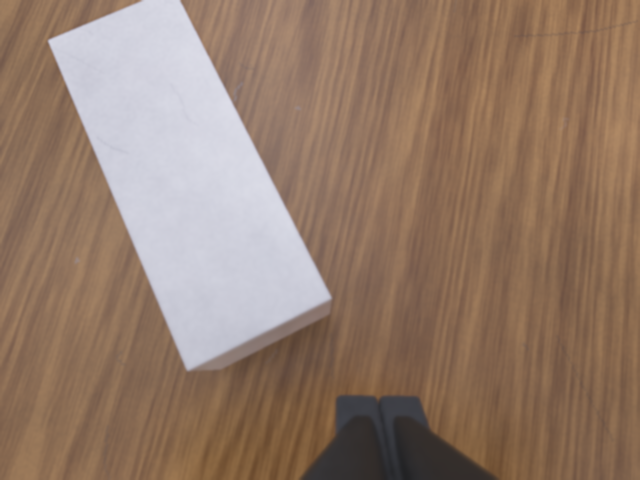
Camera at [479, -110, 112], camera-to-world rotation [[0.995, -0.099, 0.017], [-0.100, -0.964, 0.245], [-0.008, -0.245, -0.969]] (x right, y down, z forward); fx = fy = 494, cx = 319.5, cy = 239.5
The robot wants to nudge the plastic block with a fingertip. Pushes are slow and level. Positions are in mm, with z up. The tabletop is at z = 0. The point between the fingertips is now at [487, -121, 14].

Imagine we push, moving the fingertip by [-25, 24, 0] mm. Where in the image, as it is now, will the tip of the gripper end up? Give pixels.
[236, 302]

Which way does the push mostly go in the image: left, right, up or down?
left

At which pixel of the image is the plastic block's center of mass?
[197, 185]

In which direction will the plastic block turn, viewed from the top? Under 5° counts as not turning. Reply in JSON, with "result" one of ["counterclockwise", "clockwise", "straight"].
{"result": "clockwise"}
